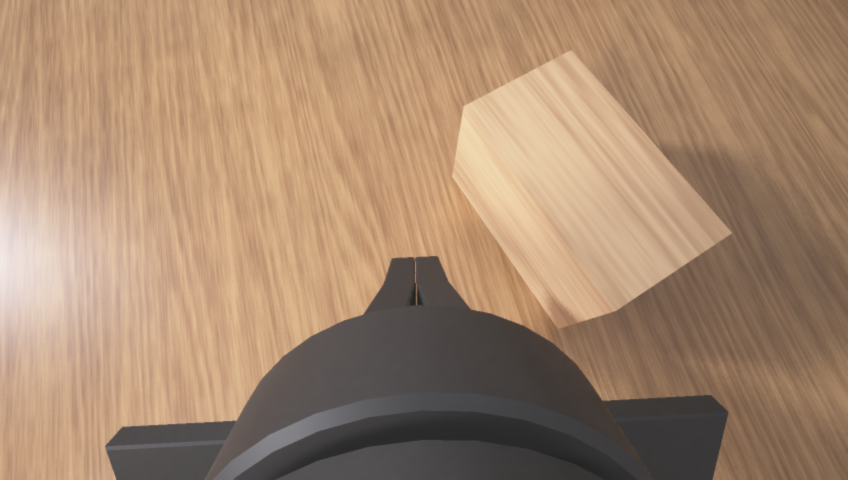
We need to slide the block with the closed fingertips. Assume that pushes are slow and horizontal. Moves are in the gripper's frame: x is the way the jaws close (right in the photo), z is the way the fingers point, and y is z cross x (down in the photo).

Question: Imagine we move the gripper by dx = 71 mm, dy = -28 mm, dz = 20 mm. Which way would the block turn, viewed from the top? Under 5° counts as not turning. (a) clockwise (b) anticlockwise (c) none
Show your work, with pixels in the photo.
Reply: The push goes from [415, 277] to [571, 192].
In the photo, it goes mostly right.
The center of mass is at [564, 198]. Projected to the push's height, it's at [571, 190].
The push's line passes through the center of mass.
Pushing right, through the center of mass, slides it with almost no turn.
Answer: c
